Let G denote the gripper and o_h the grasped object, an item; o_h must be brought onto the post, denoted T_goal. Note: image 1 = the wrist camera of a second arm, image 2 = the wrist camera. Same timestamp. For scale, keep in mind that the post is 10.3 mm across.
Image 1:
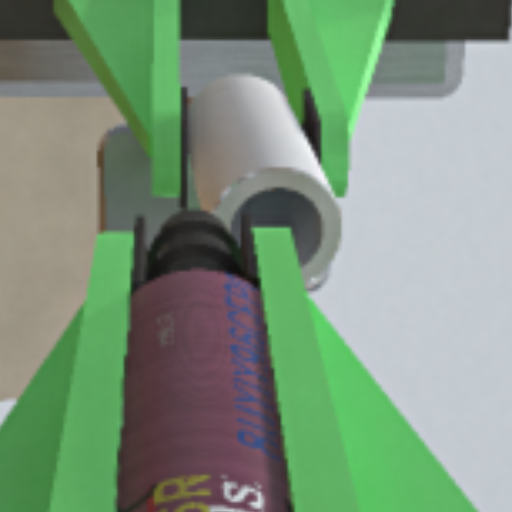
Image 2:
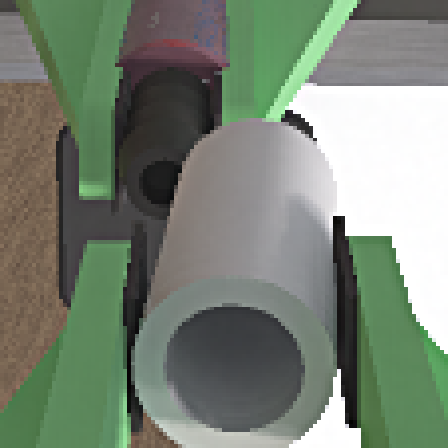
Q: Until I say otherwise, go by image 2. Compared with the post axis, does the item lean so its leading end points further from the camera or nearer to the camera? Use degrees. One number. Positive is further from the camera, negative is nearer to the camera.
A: 0

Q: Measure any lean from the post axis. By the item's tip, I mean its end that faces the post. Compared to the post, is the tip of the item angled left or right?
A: Right.

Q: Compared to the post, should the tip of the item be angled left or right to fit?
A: Left.

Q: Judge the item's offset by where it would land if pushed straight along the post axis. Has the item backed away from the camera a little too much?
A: No
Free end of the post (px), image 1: x=193, y=243
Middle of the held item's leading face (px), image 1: x=276, y=231
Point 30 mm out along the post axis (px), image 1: x=190, y=151
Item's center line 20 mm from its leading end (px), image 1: x=254, y=171
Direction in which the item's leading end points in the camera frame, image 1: [0.07, 0.28, -0.96]
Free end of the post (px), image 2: x=164, y=183
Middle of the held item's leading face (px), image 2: x=257, y=191
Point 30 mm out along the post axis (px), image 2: x=151, y=307
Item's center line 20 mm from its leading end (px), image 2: x=246, y=274
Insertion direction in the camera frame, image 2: [-0.01, -0.28, 0.96]
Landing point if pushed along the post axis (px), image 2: x=256, y=165
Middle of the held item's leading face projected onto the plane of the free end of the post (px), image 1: x=281, y=259
